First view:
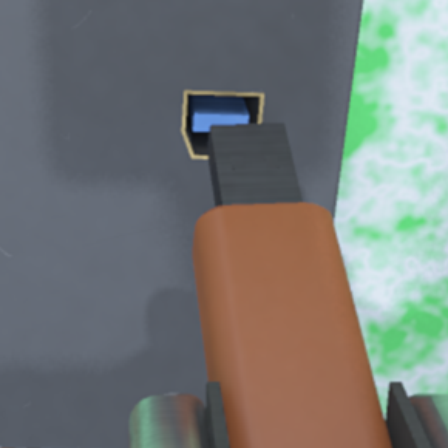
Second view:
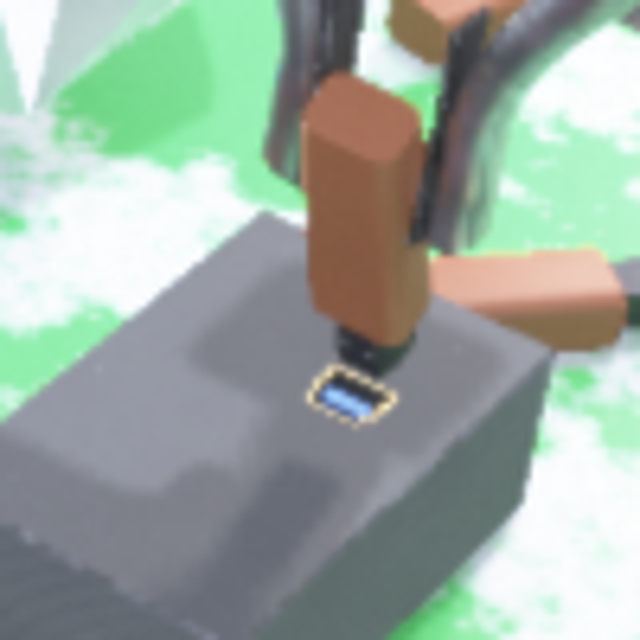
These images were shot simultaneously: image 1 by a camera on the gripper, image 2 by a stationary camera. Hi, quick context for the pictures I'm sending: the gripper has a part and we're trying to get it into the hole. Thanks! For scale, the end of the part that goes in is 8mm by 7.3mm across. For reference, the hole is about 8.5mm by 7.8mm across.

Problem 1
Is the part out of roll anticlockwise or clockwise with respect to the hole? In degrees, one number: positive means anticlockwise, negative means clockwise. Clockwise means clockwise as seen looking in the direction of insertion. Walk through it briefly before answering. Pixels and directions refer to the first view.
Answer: Across its tip, its midline runs from x=207, y=146 to x=279, y=143
Matched to the hole, that would run from x=207, y=145 to x=279, y=144
So it's rolled about 2° anticlockwise
Final answer: +2
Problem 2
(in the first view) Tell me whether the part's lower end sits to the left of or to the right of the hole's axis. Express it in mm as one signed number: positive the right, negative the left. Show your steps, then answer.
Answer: Tip at x=243, y=144, hole at x=221, y=125
Gap along the axis ≈ 7.7 mm
Pushed straight in, it lands at x=235, y=118
Its miss has a component of 16.0 px to the right
Scale that way ≈ 8.58 px/mm
Offset = 16.0 / 8.58 = 1.9 mm
Final answer: +1.9
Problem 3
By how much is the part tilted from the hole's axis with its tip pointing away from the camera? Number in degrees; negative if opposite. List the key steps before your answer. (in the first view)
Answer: Tip at x=243, y=144
30 mm back along its center line: x=291, y=398
If it were straight, that would be at x=286, y=296
The difference has a component of 119.2 px further from the camera
At about 9.87 px/mm, that's 119.2 / 9.87 = 12.1 mm
Its back end leans asin(12.1 / 30) = 24° that way, so its tip points nearer to the camera
Final answer: -24
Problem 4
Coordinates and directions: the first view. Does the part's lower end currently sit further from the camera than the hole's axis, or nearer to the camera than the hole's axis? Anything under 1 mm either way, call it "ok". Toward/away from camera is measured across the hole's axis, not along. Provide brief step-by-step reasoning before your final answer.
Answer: The first view: tip at x=243, y=144, hole at x=221, y=125
The second view: tip at x=372, y=350, hole at x=348, y=397
Let g be the gap along the axis, d the offset away from the first view's camera, and s the offset to the right in the first view
s ≈ 1.9 mm
In the first view it looks 2.6 mm out along the axis: 0.4 g + 0.92 d - 0.02 s = 2.6
In the second view it looks 6.3 mm out along the axis: 0.79 g - 0.61 d - 0.09 s = 6.3
Solving: g = 7.8 mm, d = -0.5 mm
Final answer: ok
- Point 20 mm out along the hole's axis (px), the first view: x=240, y=205
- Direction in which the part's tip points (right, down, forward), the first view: [-0.05, -0.71, 0.70]
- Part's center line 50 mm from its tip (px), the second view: x=362, y=129
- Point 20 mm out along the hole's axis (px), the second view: x=371, y=269
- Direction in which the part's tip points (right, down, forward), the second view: [0.08, 0.62, 0.78]
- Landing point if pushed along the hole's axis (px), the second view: x=364, y=399
